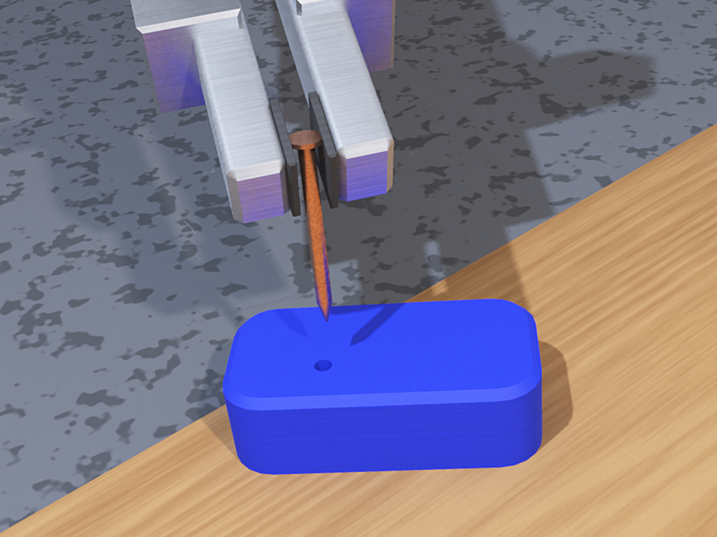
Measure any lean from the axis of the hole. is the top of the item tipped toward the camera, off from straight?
no
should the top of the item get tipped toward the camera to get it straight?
yes
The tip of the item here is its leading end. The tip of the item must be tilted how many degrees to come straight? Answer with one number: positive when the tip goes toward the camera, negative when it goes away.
-5°
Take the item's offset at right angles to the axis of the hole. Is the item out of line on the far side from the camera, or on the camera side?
On the far side from the camera, 1.3 mm.
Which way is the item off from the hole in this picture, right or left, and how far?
Right, 2.2 mm
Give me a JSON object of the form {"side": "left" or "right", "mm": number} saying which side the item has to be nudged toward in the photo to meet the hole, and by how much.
{"side": "left", "mm": 2.2}
